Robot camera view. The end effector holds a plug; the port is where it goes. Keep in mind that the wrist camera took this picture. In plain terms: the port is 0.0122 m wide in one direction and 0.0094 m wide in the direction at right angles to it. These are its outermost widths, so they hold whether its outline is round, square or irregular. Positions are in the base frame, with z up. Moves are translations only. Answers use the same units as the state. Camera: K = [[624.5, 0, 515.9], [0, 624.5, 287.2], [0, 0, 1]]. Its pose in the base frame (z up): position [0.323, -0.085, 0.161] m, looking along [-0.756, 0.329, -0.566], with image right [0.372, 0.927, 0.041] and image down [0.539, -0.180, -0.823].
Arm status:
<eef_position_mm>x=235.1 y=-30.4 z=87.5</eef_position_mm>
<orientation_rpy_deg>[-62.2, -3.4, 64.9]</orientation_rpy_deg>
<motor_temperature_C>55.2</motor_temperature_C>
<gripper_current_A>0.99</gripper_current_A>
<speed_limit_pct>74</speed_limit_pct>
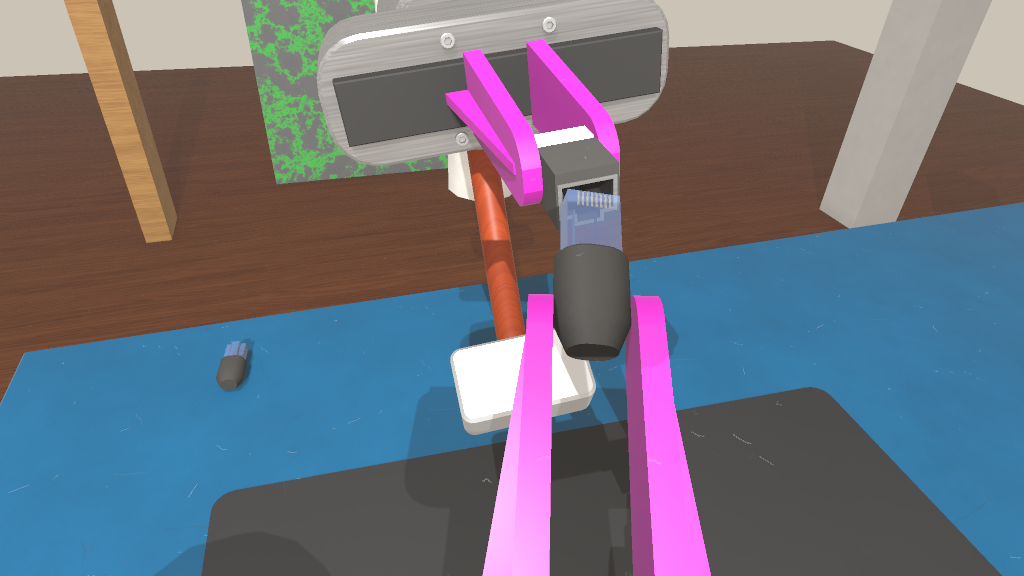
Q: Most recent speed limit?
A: 74%
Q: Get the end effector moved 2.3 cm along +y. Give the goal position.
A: x=235.1 y=-7.4 z=87.5
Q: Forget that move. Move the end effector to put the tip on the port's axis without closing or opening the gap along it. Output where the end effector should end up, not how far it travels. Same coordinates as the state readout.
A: x=235.4 y=-28.6 z=85.3
